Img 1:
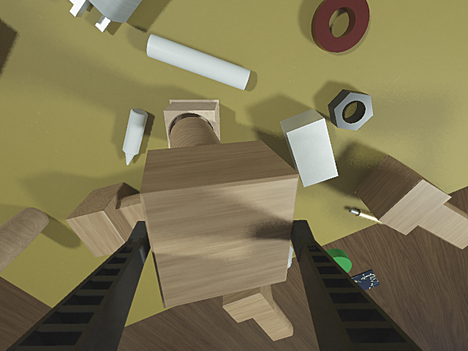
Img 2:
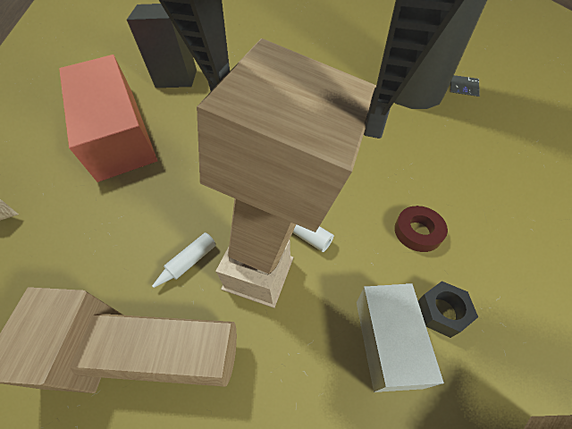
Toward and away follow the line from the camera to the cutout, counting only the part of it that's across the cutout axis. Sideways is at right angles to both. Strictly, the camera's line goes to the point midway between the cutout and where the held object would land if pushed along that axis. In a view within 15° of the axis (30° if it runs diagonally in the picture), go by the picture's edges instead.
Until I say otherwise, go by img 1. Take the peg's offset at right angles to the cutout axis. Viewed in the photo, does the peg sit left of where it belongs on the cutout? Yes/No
No
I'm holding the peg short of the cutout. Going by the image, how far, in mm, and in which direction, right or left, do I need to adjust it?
2 mm, left
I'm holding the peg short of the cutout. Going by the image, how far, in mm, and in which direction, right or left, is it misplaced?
2 mm, right
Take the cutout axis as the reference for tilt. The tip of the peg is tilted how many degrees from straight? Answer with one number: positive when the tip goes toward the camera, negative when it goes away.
-9°
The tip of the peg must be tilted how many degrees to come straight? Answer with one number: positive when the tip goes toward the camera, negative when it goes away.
+9°
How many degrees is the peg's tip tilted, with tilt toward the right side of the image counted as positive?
-11°
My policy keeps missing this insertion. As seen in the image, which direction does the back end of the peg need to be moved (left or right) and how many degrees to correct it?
Left, 11 degrees
